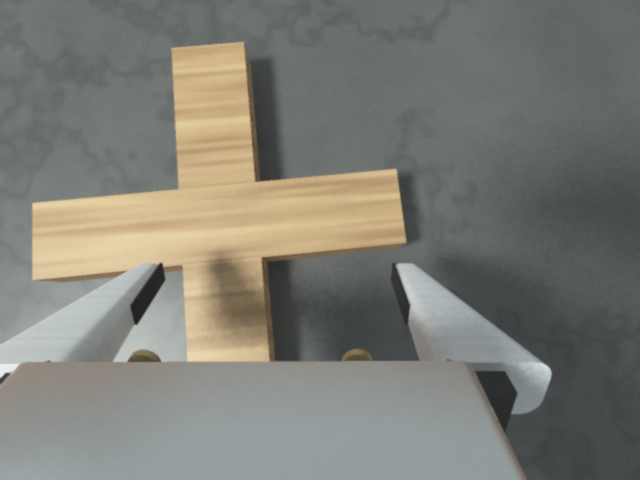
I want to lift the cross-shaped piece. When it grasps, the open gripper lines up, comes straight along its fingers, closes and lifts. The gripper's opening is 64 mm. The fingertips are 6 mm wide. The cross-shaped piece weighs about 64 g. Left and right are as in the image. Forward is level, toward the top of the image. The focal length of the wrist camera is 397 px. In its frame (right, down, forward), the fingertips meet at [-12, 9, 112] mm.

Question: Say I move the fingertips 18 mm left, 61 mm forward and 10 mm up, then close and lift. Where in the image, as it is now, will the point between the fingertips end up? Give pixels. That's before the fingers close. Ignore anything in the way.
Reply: [214, 50]

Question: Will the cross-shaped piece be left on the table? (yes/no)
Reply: yes

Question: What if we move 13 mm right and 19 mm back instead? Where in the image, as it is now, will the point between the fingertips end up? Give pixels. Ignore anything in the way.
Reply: [323, 338]

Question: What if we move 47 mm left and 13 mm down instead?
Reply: [131, 273]

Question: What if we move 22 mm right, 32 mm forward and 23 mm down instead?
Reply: [348, 185]

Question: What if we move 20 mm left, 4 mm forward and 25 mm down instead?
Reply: [226, 264]
